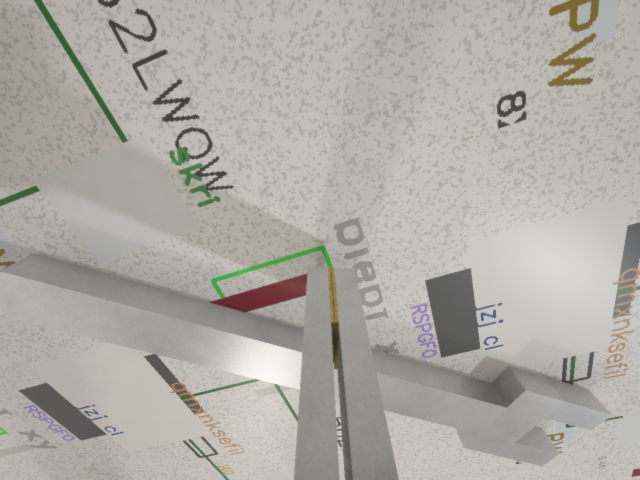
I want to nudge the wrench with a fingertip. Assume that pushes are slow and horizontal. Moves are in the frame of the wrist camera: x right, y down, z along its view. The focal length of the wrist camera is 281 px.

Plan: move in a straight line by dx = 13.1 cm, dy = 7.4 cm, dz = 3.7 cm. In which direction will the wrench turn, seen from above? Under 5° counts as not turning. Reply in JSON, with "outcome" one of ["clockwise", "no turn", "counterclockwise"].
{"outcome": "clockwise"}
